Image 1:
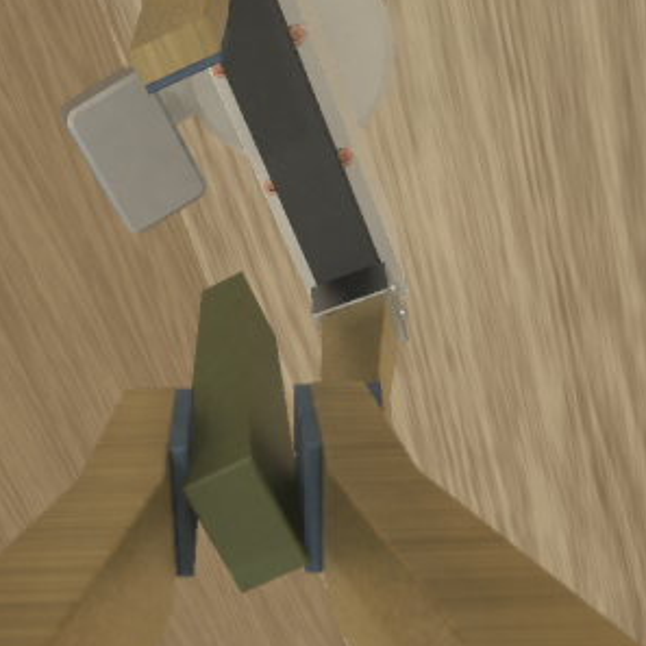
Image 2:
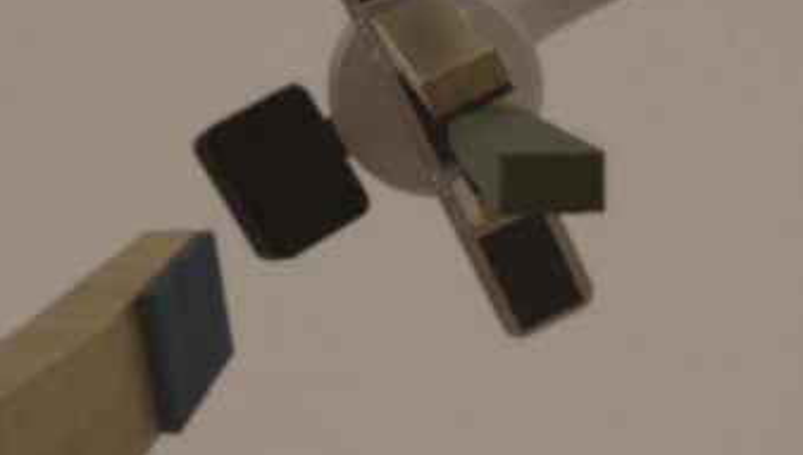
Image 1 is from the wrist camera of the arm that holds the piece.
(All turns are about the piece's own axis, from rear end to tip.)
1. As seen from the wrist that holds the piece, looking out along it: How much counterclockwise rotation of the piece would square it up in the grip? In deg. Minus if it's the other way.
-25

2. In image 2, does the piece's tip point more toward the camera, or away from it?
toward
